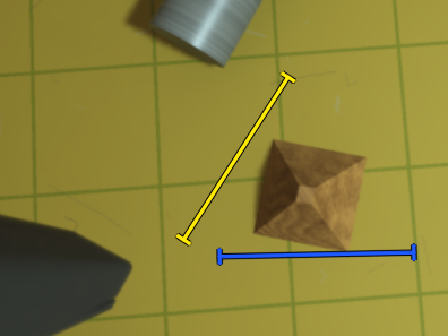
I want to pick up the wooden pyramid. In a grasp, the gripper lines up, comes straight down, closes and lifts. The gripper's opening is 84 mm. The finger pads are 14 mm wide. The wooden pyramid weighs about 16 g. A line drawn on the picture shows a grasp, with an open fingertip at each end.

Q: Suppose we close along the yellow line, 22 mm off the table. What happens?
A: The fingers miss it, and close on air.
